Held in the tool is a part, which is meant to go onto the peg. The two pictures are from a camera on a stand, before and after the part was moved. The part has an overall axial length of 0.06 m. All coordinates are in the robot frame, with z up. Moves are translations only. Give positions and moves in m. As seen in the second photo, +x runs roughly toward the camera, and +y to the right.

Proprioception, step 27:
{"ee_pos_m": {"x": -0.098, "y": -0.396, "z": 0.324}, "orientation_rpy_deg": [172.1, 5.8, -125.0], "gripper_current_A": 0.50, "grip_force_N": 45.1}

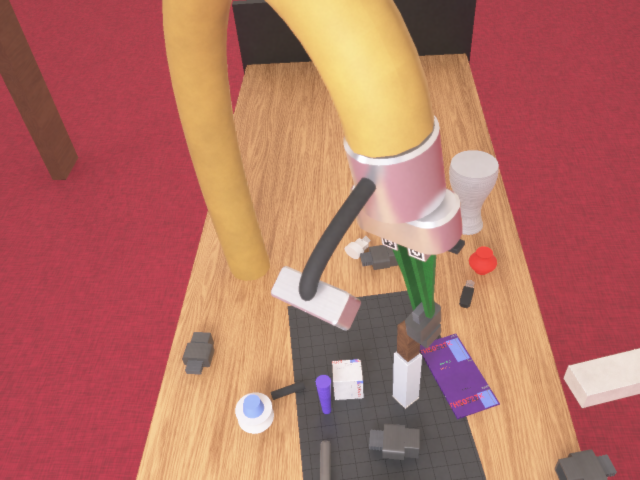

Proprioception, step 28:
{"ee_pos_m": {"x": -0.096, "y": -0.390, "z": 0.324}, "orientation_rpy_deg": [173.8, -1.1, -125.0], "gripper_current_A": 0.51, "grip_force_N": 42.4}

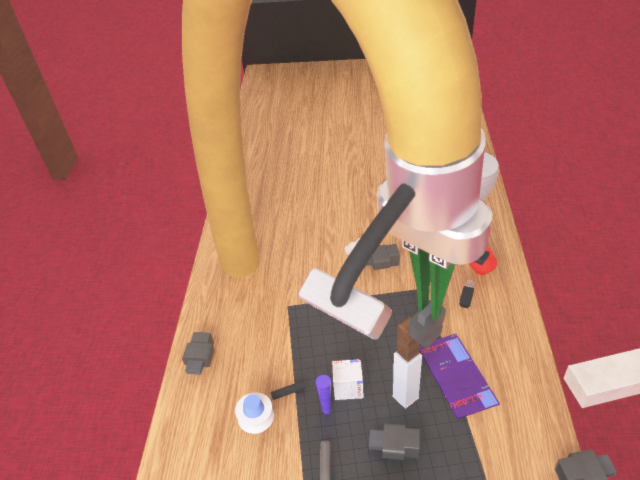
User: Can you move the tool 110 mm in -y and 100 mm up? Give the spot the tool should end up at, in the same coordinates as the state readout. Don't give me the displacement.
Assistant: {"x": -0.096, "y": -0.500, "z": 0.424}
